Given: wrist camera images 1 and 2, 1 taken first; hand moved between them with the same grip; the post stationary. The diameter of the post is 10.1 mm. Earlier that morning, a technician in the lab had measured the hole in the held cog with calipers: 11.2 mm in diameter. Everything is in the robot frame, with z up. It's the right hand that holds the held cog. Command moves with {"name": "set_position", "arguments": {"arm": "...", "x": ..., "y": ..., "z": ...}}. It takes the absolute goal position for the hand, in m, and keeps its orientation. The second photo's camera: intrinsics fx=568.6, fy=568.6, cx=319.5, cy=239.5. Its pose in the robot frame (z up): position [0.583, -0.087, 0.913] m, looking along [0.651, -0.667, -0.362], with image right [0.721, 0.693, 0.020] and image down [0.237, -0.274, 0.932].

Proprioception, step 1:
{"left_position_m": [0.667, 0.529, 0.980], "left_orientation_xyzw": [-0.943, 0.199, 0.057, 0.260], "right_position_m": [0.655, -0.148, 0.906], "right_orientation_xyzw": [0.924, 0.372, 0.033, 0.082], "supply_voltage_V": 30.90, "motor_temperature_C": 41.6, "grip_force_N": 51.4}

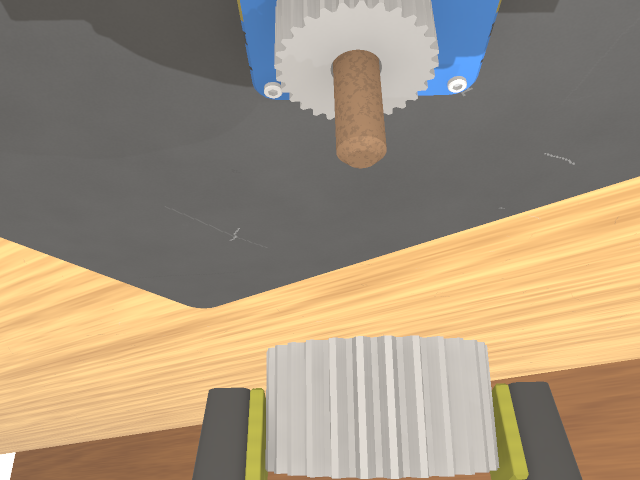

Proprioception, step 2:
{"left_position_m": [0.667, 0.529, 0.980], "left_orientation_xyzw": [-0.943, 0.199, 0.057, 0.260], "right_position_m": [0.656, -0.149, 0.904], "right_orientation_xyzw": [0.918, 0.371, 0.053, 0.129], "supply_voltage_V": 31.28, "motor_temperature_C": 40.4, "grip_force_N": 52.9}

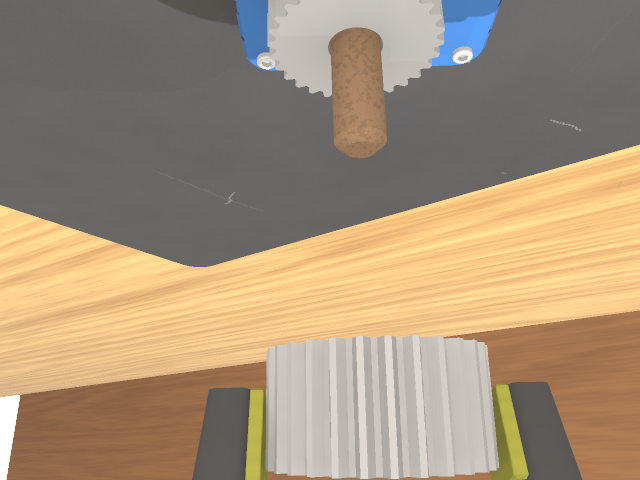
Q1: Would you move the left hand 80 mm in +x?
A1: {"name": "set_position", "arguments": {"arm": "left", "x": 0.747, "y": 0.529, "z": 0.980}}
